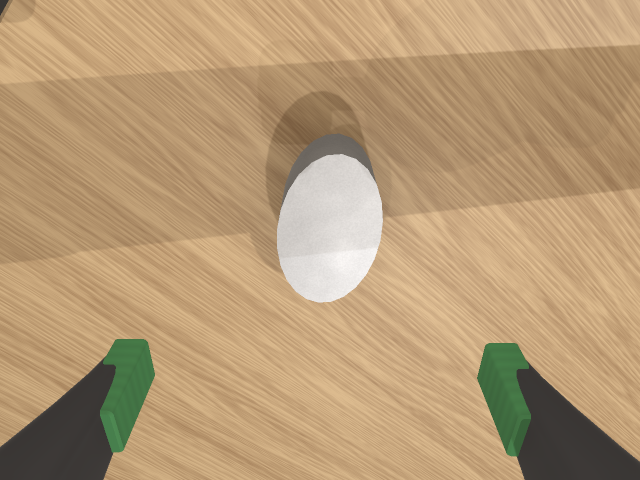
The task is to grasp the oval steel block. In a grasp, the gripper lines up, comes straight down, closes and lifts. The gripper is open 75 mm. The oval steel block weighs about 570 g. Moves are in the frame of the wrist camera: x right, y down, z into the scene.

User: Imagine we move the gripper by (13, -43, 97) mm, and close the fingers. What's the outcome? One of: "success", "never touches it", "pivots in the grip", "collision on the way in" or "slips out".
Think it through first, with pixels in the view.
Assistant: Open fingertips: (261, 202) and (432, 204)
Their height above the table: 19 mm
Way in: clear.
The fingers overlap it by 9 mm from their tips.
Width at the pads: 44 mm
Once gripped, the pads press on it about 10° from head-on.
Weight: about 570 g
Center of mass: (328, 220), 11 mm horizontally from the middle of where it's gripped
The pads can hold that.
Answer: success
